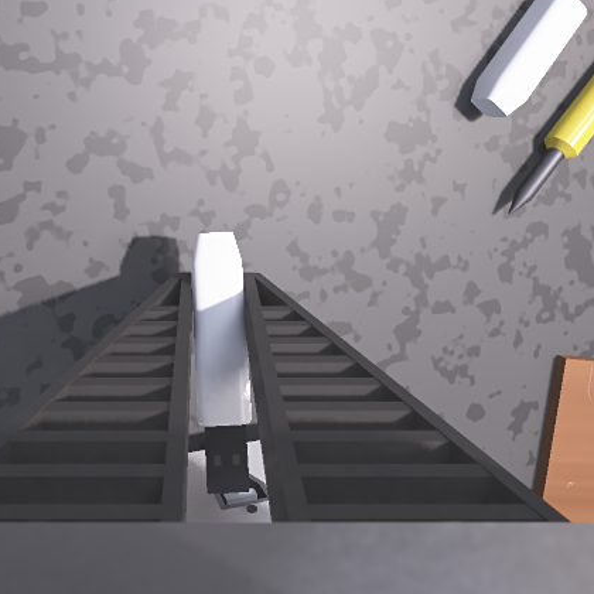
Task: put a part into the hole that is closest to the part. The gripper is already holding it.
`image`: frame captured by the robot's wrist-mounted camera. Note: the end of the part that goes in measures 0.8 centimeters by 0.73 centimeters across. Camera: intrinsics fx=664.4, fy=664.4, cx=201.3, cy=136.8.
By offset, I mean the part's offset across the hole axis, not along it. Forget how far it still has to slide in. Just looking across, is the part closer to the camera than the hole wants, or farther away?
closer

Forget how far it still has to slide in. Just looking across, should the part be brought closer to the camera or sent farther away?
farther away

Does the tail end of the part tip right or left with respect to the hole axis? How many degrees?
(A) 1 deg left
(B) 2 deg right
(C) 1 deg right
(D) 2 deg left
D

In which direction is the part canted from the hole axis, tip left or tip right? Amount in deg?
2 deg right

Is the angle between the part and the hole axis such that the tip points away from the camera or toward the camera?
toward

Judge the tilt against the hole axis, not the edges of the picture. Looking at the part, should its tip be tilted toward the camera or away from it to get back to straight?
away

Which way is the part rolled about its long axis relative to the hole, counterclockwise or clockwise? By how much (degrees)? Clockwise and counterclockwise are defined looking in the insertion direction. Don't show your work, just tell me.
16 deg clockwise

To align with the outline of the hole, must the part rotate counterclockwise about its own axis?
yes

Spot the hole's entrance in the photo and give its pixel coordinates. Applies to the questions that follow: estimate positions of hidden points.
(240, 490)

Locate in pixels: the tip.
(228, 488)

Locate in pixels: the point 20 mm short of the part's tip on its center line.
(222, 377)

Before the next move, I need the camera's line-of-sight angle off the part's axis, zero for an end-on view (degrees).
77

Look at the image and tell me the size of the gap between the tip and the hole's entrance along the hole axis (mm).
4

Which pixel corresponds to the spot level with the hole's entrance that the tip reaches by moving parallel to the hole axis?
(228, 506)
